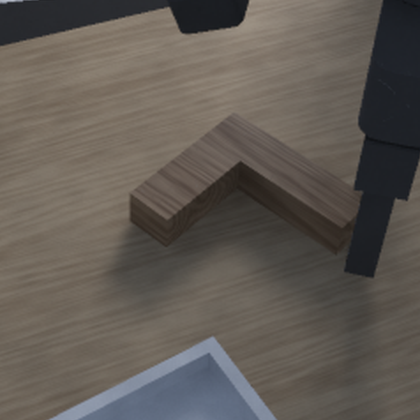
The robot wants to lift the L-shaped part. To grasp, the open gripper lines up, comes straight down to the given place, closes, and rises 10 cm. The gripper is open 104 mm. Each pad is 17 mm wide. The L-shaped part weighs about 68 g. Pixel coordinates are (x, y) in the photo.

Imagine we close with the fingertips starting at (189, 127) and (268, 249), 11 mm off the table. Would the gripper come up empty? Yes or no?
No
